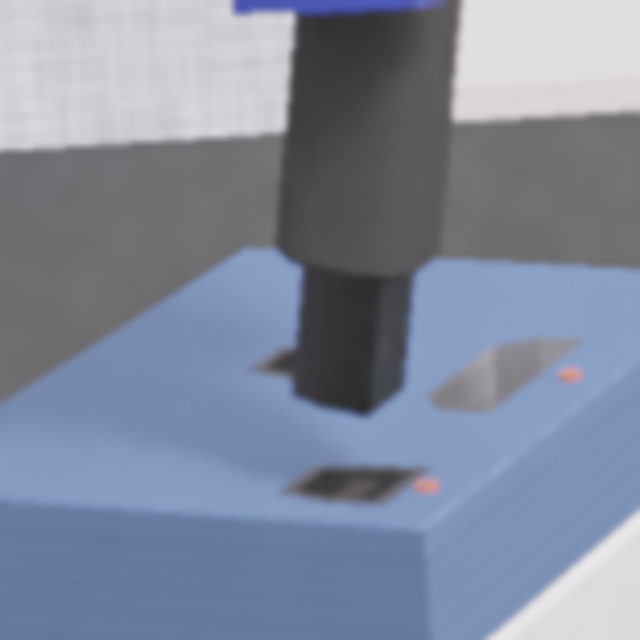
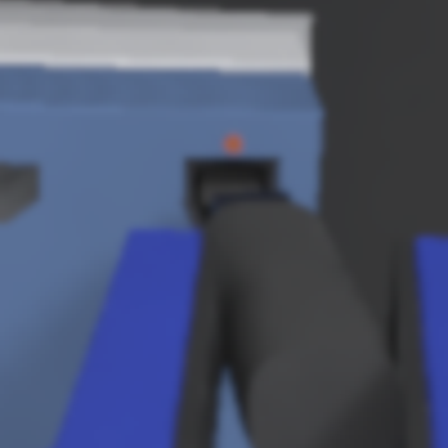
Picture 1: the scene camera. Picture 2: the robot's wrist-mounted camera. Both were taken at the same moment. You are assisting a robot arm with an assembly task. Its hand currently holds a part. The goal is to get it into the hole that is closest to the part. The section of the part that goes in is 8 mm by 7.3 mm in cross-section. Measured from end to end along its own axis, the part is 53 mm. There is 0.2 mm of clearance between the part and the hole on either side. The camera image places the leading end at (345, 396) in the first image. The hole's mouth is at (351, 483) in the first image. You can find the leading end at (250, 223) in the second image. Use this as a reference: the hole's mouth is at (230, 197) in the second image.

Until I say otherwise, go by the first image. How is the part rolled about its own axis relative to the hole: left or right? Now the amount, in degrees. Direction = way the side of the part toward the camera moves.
Right, 2°

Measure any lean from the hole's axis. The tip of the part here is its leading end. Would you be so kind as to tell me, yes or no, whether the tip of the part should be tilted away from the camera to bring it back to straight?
No

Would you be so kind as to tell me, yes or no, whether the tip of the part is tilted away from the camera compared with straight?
Yes

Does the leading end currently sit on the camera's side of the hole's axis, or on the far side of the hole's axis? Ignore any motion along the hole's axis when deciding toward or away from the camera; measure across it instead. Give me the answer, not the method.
Camera's side

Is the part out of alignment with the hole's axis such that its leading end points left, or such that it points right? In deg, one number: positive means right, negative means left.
-8

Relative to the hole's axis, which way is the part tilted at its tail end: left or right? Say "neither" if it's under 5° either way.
Right
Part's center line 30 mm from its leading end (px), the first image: (376, 35)
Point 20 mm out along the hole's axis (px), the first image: (335, 243)
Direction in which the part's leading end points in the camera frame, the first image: [-0.10, 0.88, 0.46]
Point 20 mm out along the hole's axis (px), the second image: (249, 280)
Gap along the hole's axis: 7.7 mm
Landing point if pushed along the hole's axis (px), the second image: (242, 193)
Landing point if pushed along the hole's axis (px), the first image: (351, 488)

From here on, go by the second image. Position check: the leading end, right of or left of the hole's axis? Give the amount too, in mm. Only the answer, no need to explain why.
Right, 1.4 mm

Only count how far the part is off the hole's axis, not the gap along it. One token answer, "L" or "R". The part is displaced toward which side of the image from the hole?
R
